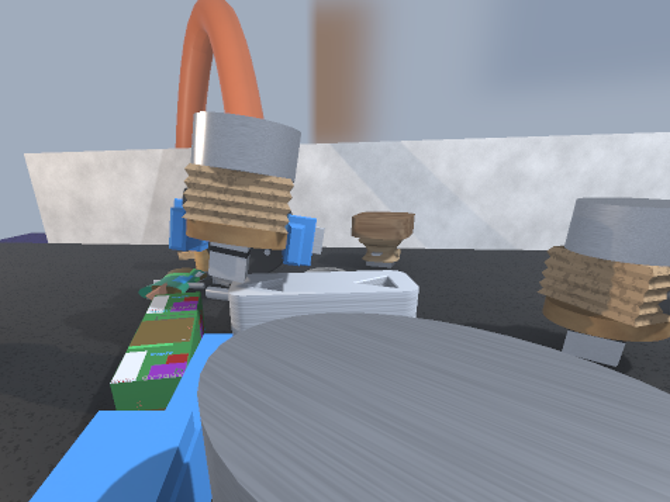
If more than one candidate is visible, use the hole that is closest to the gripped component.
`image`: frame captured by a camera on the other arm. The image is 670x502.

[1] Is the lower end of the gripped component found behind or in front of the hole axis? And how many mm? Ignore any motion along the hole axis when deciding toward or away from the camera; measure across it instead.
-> Can't tell exactly from this view: somewhere between 5.0 mm in front and 8.0 mm behind. I'd look again from closer, or from another side.
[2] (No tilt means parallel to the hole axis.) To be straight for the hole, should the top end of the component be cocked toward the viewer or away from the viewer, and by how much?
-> Toward the viewer, 6°
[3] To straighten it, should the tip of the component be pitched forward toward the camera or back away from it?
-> The tip should be pitched back away from the camera.
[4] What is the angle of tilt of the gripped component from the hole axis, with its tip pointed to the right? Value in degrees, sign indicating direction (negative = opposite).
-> -10
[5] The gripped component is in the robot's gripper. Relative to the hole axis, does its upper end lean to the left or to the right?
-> Right
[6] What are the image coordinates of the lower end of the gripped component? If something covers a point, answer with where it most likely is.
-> [233, 278]
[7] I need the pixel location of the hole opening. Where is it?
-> [269, 284]
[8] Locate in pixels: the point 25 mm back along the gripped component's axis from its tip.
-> [237, 236]
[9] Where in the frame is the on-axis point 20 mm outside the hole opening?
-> [267, 251]
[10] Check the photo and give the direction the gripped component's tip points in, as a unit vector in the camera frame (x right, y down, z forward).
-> [-0.14, 0.94, 0.30]
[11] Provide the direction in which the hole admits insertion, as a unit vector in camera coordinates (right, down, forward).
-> [0.02, 0.91, 0.41]
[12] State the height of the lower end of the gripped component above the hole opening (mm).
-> 4.5
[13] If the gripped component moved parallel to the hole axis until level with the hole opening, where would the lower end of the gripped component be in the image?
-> [233, 285]
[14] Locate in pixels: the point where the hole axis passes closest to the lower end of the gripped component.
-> [269, 277]
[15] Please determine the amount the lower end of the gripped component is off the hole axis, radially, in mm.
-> 21.7
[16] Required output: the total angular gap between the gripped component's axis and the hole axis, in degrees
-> 12
